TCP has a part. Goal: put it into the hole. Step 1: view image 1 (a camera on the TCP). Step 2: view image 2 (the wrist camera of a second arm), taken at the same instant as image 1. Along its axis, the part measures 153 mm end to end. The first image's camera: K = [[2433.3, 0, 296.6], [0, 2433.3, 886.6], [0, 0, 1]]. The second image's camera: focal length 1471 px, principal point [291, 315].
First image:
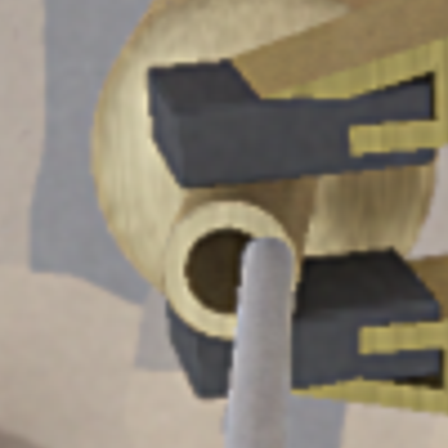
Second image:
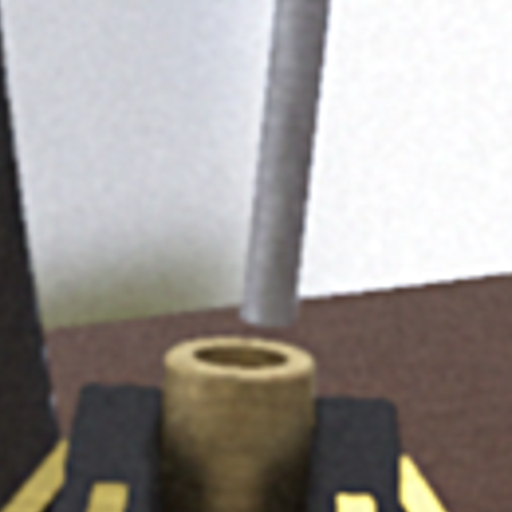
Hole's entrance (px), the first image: [228, 271]
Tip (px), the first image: [268, 261]
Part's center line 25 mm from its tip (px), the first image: [263, 332]
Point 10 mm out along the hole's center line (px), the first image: [218, 303]
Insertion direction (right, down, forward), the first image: [0.07, -0.50, 0.86]
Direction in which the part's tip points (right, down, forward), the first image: [0.00, -0.46, 0.89]
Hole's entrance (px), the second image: [241, 356]
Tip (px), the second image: [268, 318]
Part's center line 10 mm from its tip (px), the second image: [281, 197]
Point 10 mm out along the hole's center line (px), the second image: [247, 239]
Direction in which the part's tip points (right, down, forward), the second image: [-0.11, 0.95, 0.28]
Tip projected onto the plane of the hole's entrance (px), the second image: [265, 370]
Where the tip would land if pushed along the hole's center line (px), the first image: [272, 247]
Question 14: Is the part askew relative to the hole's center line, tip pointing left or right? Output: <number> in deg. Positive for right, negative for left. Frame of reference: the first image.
-2.5
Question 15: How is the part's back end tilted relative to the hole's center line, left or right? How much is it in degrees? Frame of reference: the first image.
2.5° right
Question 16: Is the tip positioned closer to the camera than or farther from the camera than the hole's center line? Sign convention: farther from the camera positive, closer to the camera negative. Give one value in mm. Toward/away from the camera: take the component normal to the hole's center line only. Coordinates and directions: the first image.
-3
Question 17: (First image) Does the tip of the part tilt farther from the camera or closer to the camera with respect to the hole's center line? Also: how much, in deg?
3.9° farther
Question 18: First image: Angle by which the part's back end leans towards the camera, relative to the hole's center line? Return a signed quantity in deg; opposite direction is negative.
+3.9
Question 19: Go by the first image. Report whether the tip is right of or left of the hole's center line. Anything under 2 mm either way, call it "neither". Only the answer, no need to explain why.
Right
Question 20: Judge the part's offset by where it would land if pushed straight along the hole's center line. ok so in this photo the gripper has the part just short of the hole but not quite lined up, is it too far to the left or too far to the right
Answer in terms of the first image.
too far to the right
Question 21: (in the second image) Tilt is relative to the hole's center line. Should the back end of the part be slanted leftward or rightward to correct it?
It should be slanted leftward.
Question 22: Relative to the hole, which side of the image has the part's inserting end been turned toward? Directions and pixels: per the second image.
Left
